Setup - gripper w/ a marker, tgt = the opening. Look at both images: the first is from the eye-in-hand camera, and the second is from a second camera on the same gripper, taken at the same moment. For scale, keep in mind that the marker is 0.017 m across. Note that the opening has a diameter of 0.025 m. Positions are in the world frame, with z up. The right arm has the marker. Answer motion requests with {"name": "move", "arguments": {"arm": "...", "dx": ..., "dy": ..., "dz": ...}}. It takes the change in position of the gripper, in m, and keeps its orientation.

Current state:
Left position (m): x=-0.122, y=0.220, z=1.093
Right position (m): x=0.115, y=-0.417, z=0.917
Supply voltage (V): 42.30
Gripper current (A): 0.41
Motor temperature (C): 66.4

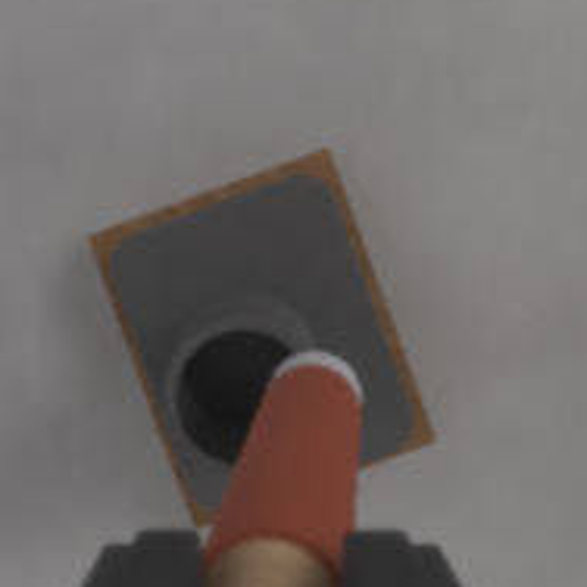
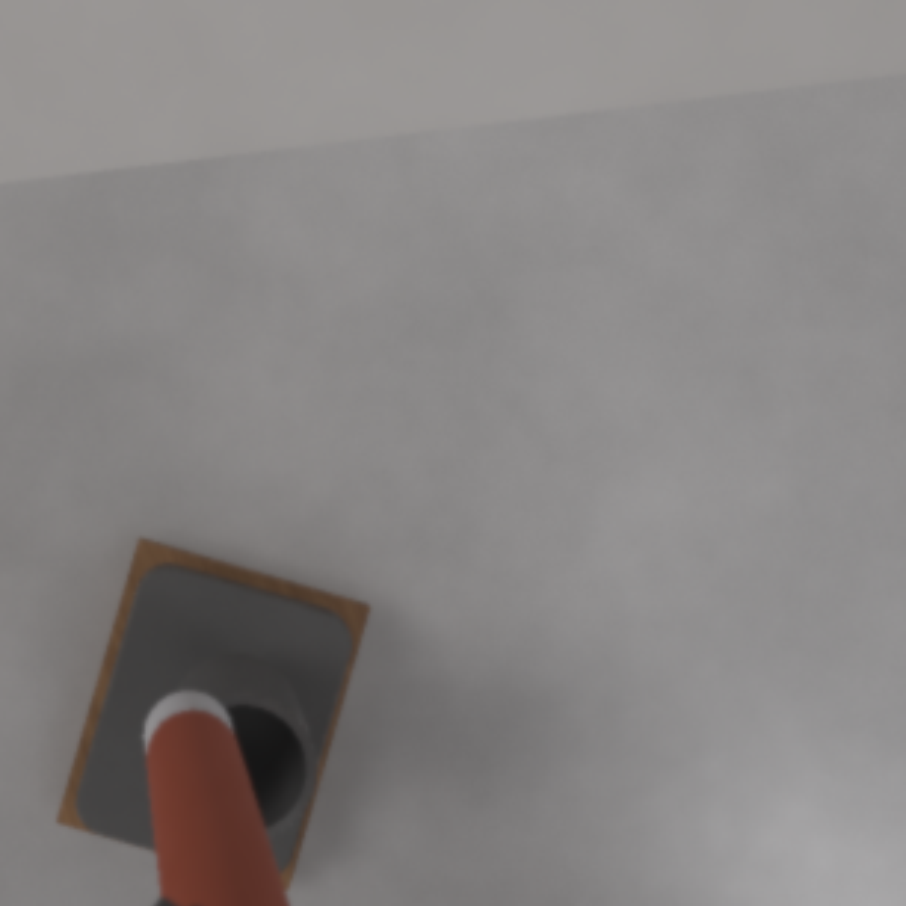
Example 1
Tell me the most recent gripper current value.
0.41 A

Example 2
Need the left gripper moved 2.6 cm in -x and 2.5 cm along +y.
{"name": "move", "arguments": {"arm": "left", "dx": -0.026, "dy": 0.025, "dz": 0.000}}
